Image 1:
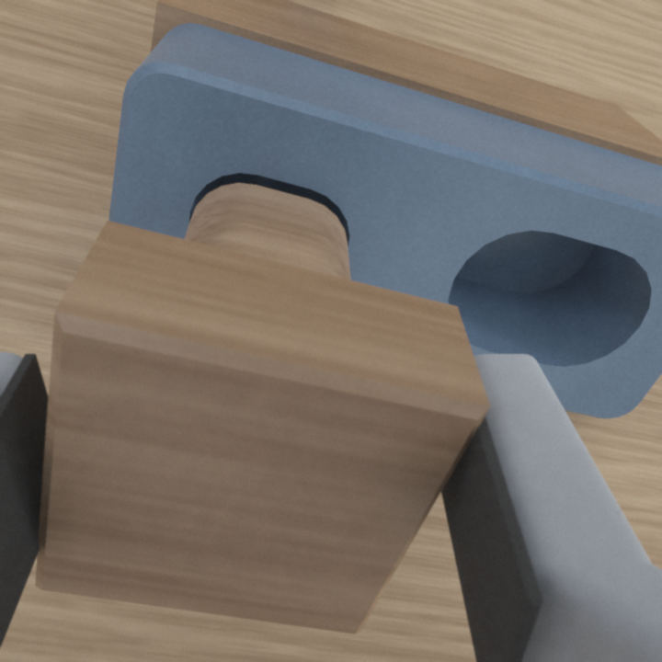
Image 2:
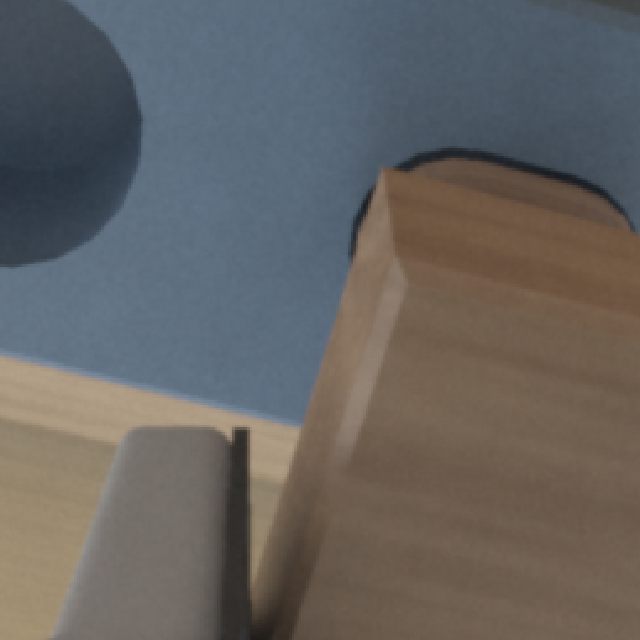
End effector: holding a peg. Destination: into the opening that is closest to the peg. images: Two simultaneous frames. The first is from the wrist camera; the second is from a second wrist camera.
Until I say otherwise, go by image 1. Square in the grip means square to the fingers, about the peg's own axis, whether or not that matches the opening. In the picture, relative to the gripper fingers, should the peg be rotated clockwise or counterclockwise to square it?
It should be rotated counterclockwise.
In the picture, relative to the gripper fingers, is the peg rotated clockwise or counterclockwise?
It's rotated clockwise.
